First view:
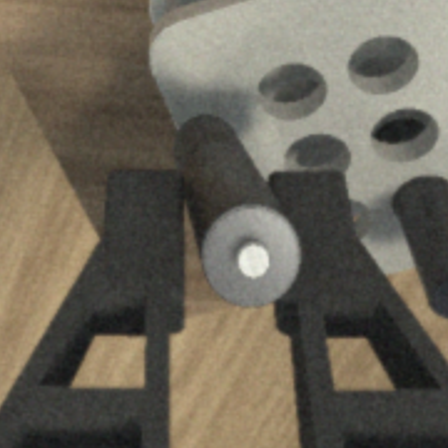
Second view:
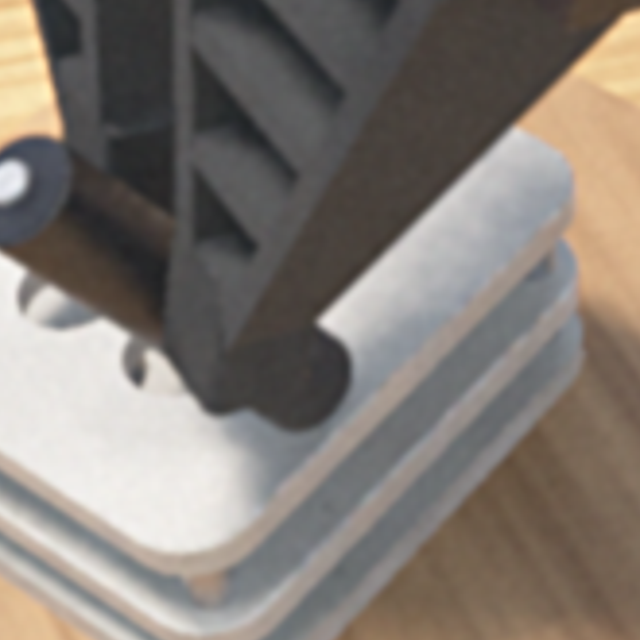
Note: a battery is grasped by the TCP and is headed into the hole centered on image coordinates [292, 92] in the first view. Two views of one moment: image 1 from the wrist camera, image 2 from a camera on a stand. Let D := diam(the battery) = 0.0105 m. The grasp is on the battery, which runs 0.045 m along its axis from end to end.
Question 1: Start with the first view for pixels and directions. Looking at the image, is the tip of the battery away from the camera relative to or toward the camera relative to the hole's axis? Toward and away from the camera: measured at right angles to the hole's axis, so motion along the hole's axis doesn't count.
Away
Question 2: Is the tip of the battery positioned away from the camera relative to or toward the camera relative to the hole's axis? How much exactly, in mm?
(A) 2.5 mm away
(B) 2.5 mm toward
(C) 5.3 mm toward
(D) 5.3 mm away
D
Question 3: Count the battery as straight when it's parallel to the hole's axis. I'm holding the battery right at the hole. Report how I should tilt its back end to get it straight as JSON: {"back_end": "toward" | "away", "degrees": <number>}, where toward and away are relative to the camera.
{"back_end": "away", "degrees": 28}
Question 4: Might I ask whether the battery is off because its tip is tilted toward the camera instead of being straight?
No
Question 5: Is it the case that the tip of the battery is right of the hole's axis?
No
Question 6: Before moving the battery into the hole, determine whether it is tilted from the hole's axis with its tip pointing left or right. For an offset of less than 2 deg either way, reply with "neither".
Left
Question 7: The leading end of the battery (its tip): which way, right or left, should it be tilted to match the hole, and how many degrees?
Right, 7°
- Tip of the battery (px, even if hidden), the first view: (205, 148)
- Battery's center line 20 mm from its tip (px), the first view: (222, 186)
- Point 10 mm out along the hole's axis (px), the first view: (303, 136)
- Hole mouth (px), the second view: (177, 353)
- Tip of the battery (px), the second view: (308, 383)
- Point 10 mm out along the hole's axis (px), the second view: (161, 287)
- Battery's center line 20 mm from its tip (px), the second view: (187, 302)
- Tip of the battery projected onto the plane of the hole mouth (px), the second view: (313, 406)
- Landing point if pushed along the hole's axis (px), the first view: (204, 131)
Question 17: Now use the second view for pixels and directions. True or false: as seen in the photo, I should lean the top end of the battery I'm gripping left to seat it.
False
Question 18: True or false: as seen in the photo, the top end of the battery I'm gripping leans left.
True
